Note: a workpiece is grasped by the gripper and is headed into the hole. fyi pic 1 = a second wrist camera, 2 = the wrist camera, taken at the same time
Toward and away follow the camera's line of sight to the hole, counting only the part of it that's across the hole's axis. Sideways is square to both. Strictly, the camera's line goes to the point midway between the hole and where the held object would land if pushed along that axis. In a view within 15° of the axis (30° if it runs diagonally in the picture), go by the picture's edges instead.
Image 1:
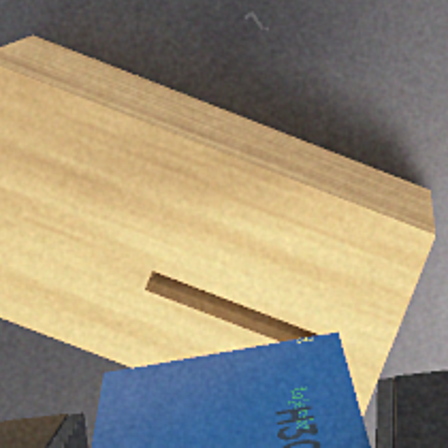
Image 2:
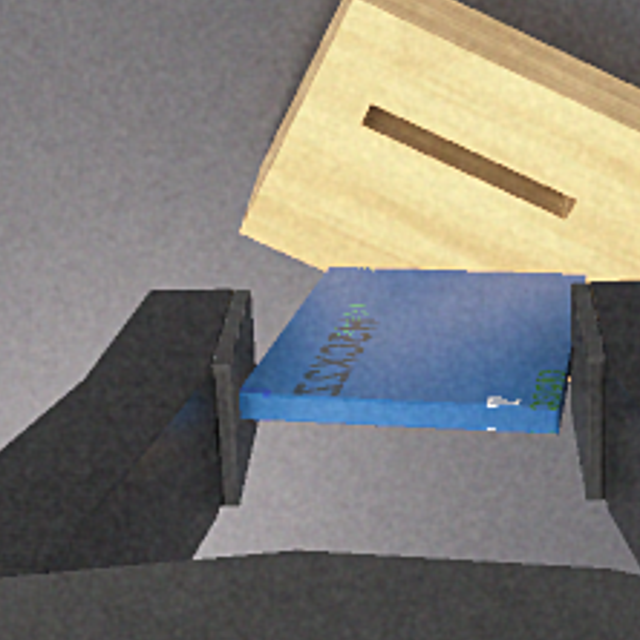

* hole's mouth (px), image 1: (241, 315)
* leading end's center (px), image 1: (224, 360)
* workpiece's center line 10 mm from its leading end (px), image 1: (226, 406)
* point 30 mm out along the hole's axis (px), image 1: (201, 423)
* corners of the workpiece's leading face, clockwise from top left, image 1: (104, 371), (338, 330), (340, 349), (106, 391)
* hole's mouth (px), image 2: (469, 162)
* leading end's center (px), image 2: (456, 280)
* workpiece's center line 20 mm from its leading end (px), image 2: (421, 356)
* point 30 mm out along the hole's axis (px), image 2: (477, 267)
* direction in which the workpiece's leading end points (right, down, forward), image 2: [0.17, -0.22, 0.96]
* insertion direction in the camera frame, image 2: [0.01, -0.29, 0.96]
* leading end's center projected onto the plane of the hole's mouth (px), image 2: (453, 195)
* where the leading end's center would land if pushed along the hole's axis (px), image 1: (252, 285)
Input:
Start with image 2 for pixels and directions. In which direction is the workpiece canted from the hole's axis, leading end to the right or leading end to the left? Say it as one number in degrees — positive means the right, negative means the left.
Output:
9
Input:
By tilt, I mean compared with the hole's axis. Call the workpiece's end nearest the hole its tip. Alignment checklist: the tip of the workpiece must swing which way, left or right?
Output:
left
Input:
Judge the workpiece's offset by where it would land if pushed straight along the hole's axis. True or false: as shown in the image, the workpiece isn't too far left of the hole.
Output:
False
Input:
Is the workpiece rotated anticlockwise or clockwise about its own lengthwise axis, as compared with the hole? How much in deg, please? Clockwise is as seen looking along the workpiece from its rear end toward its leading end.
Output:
28 degrees anticlockwise
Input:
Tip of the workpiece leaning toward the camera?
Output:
No
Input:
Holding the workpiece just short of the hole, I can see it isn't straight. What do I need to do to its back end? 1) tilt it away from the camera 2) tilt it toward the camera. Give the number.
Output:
1
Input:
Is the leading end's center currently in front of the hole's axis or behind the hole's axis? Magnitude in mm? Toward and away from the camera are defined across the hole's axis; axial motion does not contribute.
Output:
3.6 mm behind
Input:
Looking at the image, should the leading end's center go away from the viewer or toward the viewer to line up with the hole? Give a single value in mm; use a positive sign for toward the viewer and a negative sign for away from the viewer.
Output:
3.6
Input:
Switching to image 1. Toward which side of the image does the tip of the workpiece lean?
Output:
Left
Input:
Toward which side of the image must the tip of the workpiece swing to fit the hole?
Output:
Right
